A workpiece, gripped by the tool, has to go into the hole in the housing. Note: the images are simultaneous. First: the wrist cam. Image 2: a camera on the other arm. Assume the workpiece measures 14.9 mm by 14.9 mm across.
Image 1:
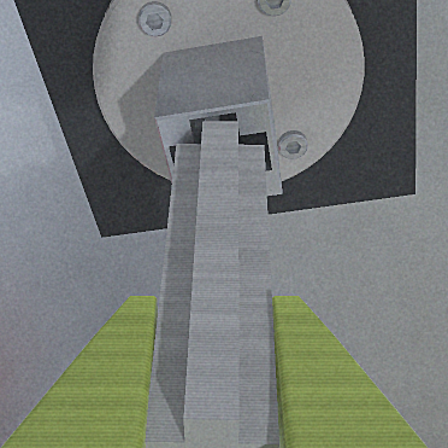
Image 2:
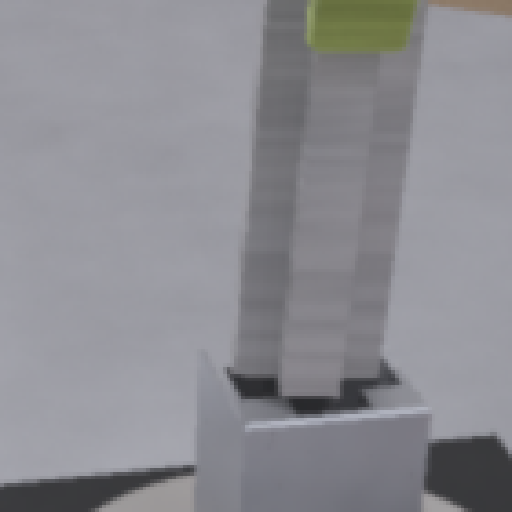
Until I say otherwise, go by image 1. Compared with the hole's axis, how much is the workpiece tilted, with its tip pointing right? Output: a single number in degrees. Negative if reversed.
0.9
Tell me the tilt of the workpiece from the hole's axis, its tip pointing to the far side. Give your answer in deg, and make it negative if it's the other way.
-2.3
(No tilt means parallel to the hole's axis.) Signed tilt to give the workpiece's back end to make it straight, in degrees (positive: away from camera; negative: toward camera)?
-2.3°
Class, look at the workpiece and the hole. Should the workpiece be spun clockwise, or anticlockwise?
anticlockwise
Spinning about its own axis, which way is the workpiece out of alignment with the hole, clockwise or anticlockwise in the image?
It's out clockwise.
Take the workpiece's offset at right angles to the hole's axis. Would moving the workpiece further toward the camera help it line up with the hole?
No
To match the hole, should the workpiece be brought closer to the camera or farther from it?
Farther
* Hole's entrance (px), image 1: (221, 158)
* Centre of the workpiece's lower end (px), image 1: (220, 158)
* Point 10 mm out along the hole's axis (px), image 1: (221, 192)
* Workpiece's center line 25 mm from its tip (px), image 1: (217, 259)
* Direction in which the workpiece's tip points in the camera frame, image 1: [0.02, -0.68, 0.73]
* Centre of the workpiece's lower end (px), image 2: (303, 363)
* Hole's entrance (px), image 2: (312, 376)
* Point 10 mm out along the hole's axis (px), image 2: (317, 285)
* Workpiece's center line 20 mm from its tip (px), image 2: (323, 177)
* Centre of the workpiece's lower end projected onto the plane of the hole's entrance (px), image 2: (302, 377)
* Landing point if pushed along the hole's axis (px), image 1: (220, 153)
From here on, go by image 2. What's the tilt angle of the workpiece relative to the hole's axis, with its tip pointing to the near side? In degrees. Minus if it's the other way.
-0.6
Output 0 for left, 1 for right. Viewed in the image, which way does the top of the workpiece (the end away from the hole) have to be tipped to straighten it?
0
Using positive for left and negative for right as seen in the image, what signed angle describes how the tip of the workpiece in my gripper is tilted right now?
2.4°
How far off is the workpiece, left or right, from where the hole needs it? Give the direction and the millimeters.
1 mm left
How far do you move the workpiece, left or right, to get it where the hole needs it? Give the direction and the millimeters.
1 mm right
